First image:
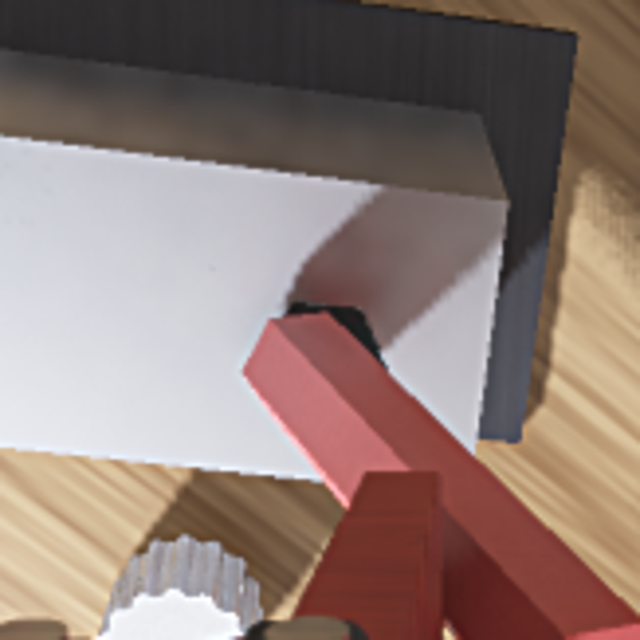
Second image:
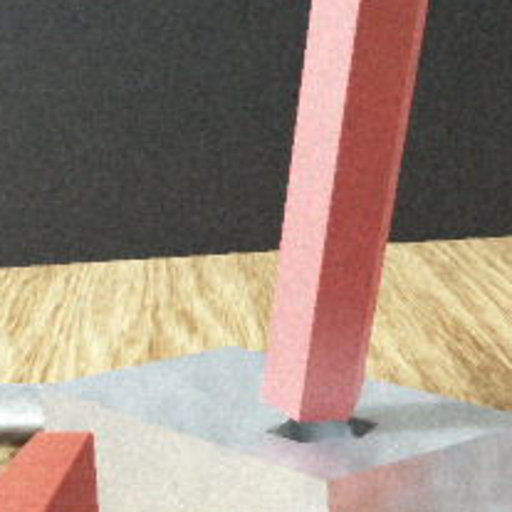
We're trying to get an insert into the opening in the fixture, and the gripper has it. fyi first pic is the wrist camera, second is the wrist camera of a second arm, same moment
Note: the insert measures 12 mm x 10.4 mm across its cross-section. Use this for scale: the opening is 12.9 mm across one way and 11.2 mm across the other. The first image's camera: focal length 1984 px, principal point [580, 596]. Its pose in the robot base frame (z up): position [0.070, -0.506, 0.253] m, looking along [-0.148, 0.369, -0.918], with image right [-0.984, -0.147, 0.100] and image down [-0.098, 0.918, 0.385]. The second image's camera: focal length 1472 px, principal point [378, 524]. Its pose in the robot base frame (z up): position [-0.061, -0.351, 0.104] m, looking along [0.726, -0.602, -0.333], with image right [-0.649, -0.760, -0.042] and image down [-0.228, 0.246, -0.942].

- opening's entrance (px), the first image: [322, 360]
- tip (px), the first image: [300, 365]
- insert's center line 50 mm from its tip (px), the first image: [479, 561]
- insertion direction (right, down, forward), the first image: [-0.10, -0.38, 0.92]
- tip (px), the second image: [311, 398]
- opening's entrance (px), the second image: [323, 426]
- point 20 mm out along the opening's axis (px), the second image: [314, 251]
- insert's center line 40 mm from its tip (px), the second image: [363, 51]
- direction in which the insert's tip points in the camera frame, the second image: [-0.16, 0.82, 0.54]
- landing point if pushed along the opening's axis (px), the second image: [312, 423]
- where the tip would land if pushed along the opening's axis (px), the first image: [301, 357]

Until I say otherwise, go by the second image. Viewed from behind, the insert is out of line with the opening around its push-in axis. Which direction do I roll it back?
Clockwise

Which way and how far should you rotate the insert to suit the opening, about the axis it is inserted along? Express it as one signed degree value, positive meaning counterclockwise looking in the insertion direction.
-8°

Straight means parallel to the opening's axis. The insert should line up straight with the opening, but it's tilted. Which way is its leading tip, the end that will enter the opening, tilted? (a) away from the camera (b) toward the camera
a

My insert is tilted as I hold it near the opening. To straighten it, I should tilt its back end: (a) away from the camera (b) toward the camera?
a

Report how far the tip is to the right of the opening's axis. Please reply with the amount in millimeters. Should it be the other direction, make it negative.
-1.2

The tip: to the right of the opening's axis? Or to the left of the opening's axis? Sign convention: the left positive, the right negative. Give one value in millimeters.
1.2

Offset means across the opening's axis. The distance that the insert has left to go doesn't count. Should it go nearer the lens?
Yes

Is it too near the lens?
No

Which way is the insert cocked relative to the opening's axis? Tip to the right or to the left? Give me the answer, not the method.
left

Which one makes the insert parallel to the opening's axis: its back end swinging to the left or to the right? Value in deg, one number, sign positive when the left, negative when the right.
10

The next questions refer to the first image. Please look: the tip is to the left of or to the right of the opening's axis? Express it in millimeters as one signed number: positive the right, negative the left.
-2.1

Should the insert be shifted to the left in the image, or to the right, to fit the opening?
It should be shifted to the right.
